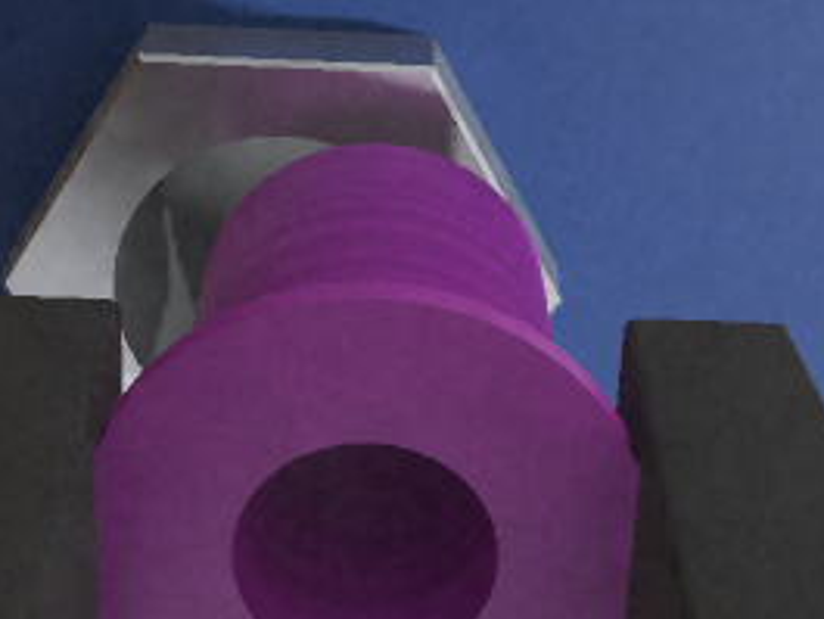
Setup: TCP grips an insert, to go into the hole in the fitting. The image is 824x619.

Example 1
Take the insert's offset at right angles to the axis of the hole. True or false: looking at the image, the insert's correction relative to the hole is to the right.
False
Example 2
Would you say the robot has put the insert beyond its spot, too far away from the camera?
No
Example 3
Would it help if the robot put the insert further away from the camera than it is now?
Yes
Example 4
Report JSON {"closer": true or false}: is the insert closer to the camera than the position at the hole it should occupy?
{"closer": true}
